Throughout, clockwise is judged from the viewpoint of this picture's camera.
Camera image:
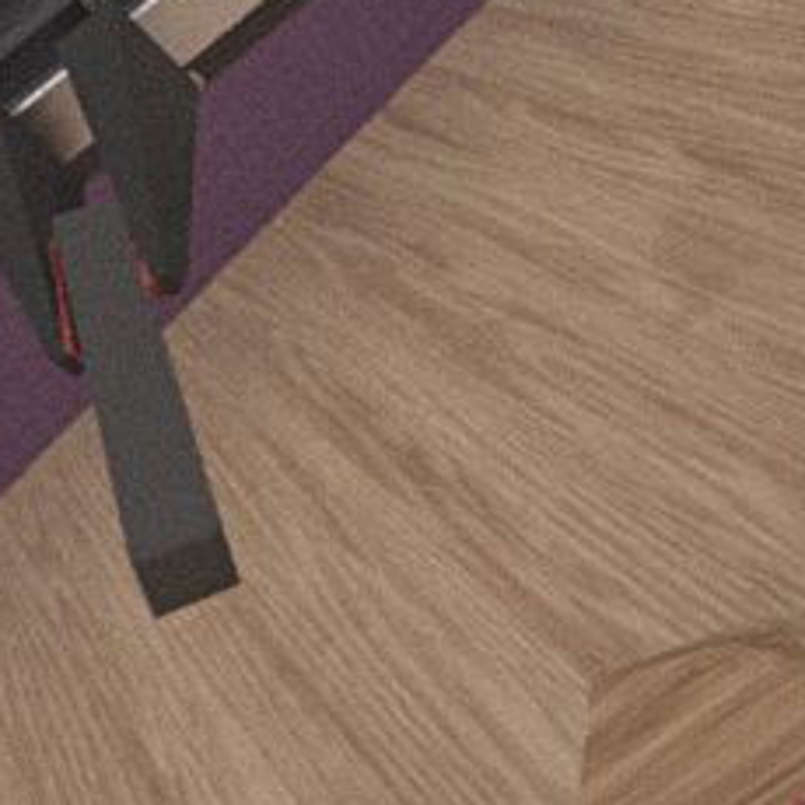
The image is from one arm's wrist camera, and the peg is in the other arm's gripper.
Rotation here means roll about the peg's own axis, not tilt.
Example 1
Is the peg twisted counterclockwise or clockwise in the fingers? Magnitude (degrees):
clockwise, 26°

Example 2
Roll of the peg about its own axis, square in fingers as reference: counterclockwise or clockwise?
clockwise
